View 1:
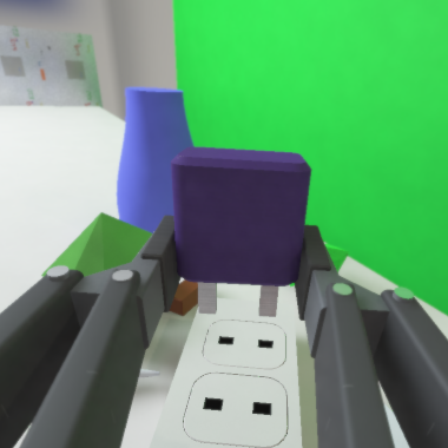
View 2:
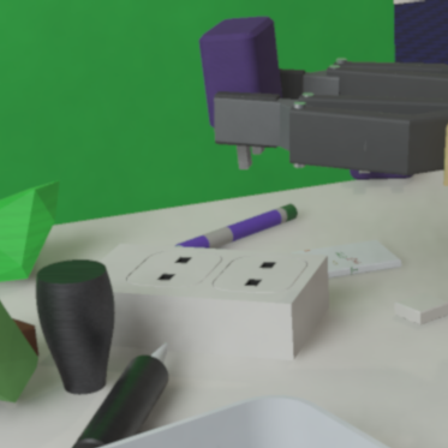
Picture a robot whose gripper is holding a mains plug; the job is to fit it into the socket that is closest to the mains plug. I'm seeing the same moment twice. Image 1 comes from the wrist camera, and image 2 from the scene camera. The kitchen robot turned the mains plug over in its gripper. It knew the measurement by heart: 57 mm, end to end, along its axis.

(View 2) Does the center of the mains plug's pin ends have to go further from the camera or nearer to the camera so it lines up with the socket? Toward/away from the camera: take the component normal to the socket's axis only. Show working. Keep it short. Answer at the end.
View 2: tip at (252, 159), socket at (260, 273)
View 1: tip at (237, 312), socket at (237, 406)
Let g be the gap along the axis, d the offset away from view 2's camera, and s the offset to the right in view 2
s ≈ -0.7 mm
In view 2 it looks 48.7 mm out along the axis: 0.94 g + 0.35 d = 48.7
In view 1 it looks -1.8 mm across the axis (right is positive): 0.97 d + 0.25 s = -1.8
Solving: g = 52.4 mm, d = -1.7 mm
Final answer: further
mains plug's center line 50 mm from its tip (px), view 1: (242, 177)
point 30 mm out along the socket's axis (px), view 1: (240, 357)
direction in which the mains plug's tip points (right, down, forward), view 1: [-0.06, 0.90, 0.44]
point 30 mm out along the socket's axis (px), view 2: (256, 209)
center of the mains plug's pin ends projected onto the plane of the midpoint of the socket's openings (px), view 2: (259, 275)
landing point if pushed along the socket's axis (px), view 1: (233, 405)
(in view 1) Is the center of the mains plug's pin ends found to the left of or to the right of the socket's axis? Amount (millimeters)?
left, 1.8 mm
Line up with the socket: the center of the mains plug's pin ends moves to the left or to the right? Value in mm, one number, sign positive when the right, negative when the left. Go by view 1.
1.8
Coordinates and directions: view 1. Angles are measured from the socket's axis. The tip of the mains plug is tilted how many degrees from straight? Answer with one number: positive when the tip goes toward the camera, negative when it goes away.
+4°
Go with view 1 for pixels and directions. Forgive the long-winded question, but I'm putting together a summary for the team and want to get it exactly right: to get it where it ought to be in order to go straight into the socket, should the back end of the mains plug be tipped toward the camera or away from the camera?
Toward
